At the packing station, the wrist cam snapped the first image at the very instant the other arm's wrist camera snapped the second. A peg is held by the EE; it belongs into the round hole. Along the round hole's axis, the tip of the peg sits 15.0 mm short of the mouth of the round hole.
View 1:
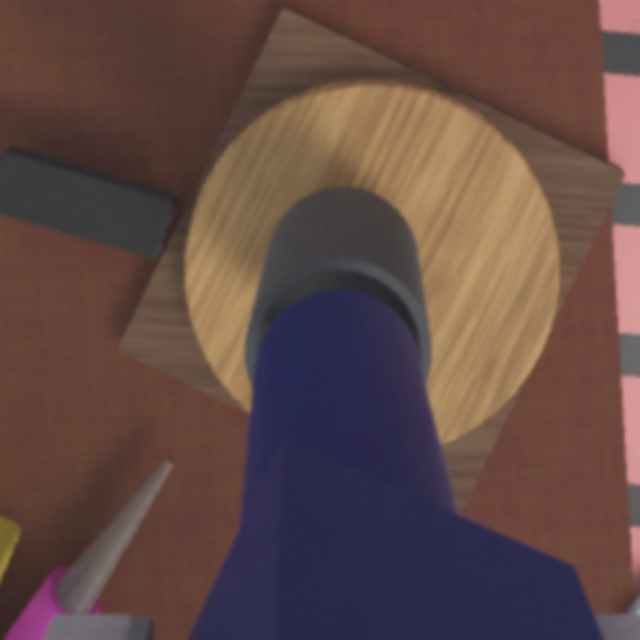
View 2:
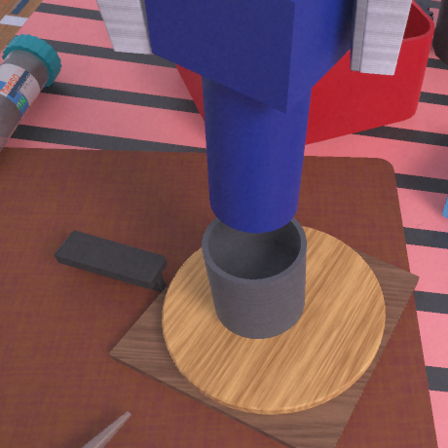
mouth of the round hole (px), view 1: (338,352)
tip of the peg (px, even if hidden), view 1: (336,367)
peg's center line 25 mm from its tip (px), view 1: (343,454)
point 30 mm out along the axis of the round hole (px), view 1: (333,450)
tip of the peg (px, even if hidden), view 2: (254,204)
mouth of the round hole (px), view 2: (255,242)
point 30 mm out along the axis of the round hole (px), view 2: (249,185)
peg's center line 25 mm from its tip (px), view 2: (255,151)
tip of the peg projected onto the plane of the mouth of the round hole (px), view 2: (256,230)
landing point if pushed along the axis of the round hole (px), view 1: (338,325)
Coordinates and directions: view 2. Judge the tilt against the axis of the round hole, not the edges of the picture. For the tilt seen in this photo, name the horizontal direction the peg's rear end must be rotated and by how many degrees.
Left, 4°
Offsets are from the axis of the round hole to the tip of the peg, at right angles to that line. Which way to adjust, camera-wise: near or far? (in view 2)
Near.
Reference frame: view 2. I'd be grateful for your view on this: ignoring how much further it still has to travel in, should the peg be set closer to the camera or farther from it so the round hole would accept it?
closer
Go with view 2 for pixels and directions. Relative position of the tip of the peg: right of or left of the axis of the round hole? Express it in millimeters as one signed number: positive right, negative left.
1
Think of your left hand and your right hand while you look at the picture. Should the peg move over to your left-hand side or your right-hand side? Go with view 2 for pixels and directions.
It should move over to the left-hand side.
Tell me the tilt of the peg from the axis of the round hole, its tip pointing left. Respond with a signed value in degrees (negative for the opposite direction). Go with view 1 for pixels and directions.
4
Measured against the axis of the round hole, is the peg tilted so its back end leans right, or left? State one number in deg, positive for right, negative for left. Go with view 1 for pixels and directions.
4
